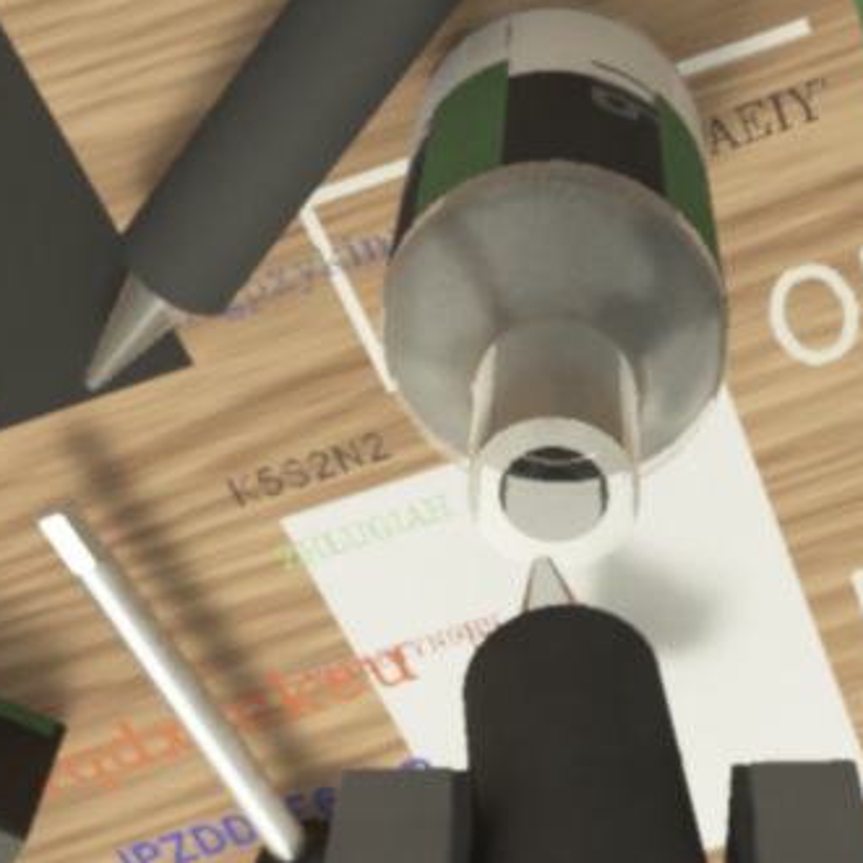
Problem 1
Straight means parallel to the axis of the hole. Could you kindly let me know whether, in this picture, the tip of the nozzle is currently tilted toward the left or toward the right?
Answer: The tip is tilted toward the left.

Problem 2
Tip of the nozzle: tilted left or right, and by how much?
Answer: Left by 5°

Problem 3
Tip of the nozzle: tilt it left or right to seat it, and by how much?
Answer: Right by 5°

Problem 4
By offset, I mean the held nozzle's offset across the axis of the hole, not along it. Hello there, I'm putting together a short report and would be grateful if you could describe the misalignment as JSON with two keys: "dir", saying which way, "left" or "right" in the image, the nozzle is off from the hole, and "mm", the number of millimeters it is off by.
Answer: {"dir": "left", "mm": 1}

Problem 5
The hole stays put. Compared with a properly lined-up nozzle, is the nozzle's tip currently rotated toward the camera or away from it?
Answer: The tip is rotated 4° away from the camera.

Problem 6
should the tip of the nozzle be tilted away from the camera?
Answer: no
